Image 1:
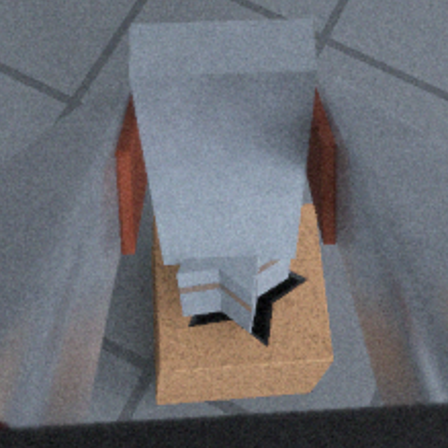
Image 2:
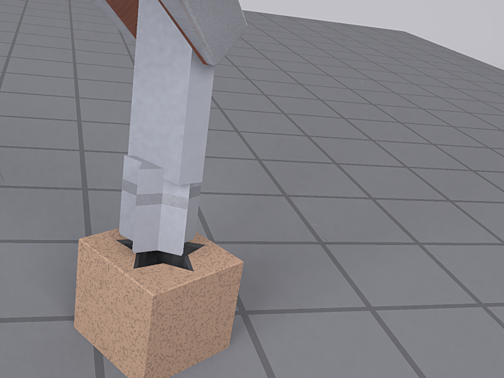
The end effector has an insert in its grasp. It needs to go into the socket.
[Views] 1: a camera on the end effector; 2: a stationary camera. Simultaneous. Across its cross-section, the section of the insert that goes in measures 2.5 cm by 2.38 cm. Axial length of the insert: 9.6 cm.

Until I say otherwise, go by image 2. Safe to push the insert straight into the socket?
Not yet. Tilt the insert's upper end 5.9° toward the camera, pivoting on its leading end. Roll it 2.4° counterclockwise, as seen from its upper end. Shift the insert 1.8 mm right and 1.9 mm toward the camera. Then push it straight in.
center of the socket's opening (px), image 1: (241, 283)
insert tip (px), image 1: (230, 282)
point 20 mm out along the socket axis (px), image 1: (250, 254)
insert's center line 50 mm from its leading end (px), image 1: (227, 185)
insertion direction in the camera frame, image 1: [-0.13, 0.50, 0.85]
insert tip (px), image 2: (157, 241)
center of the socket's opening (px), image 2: (162, 249)
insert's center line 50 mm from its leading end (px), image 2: (171, 88)
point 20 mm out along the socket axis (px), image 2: (168, 193)
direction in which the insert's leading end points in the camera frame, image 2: [-0.13, 0.95, 0.29]
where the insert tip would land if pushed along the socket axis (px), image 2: (156, 246)
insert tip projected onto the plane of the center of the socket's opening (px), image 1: (229, 284)

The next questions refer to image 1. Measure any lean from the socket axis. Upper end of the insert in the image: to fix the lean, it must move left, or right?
right

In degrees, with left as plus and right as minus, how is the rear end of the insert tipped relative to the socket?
+5.9°
